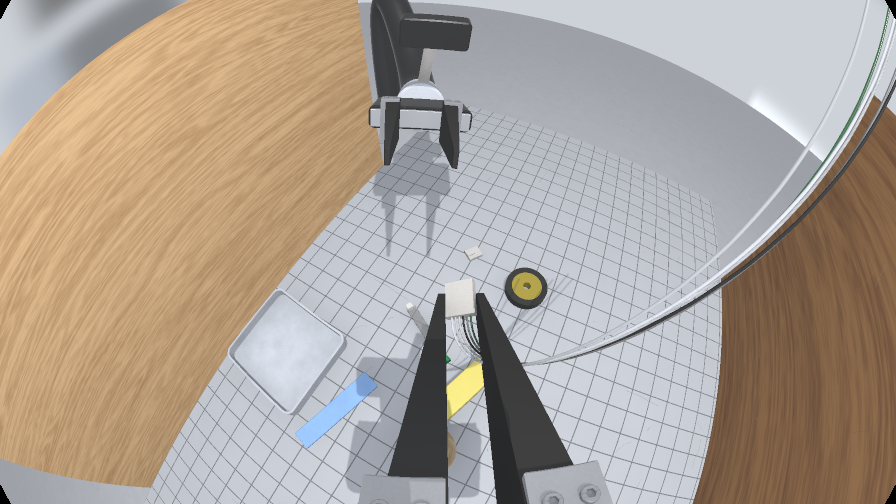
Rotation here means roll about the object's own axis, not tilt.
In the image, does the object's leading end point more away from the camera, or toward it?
away
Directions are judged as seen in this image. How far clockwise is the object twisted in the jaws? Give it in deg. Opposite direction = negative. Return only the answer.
-25
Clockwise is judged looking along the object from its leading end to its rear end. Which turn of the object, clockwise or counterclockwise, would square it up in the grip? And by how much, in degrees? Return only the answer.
counterclockwise, 25°
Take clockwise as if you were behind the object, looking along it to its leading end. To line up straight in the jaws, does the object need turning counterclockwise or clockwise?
clockwise
